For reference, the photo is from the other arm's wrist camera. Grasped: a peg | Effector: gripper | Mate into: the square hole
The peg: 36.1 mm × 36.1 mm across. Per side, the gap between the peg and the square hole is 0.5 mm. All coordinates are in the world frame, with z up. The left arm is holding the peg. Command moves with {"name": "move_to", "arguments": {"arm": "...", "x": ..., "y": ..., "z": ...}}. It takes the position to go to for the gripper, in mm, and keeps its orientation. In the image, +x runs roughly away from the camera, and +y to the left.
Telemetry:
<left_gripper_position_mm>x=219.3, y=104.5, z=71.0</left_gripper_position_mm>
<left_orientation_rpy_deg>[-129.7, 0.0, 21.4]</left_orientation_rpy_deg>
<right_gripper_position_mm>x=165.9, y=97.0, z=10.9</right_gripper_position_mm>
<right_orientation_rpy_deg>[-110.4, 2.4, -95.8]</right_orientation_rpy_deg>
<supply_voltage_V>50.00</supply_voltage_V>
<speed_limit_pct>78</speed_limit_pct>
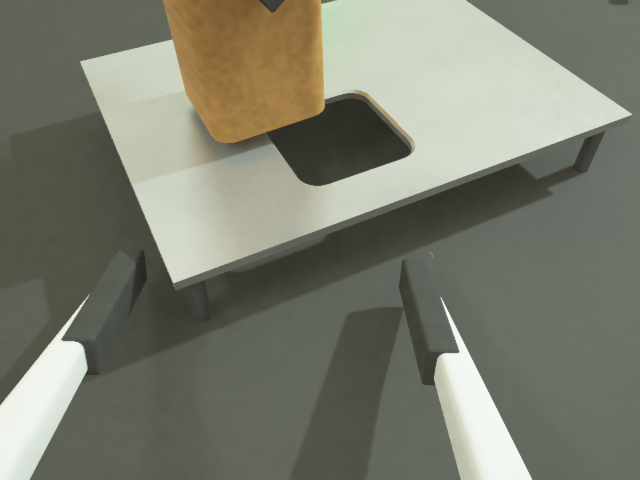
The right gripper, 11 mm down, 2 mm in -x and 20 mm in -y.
{"name": "move_to", "arguments": {"arm": "right", "x": 163.9, "y": 77.0, "z": -0.1}}
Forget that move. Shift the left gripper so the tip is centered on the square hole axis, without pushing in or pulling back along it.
{"name": "move_to", "arguments": {"arm": "left", "x": 205.3, "y": 80.2, "z": 71.0}}
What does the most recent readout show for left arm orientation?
[-129.7, 0.0, 21.4]
